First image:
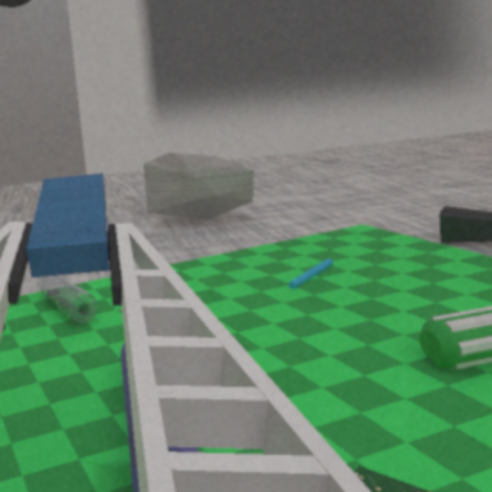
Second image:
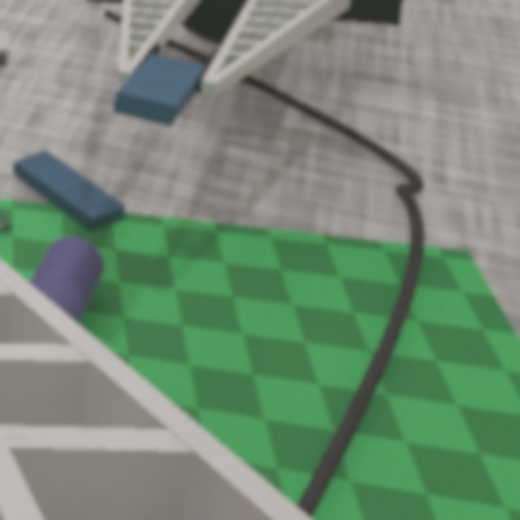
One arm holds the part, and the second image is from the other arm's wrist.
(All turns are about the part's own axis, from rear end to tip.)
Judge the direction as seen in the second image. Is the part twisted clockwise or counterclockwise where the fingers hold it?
clockwise
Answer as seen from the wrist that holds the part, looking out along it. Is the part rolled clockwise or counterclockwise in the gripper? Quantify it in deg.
7 degrees counterclockwise
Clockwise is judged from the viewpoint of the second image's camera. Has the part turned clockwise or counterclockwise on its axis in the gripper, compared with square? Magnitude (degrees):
7 degrees clockwise
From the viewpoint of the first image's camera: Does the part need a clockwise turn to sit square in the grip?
yes
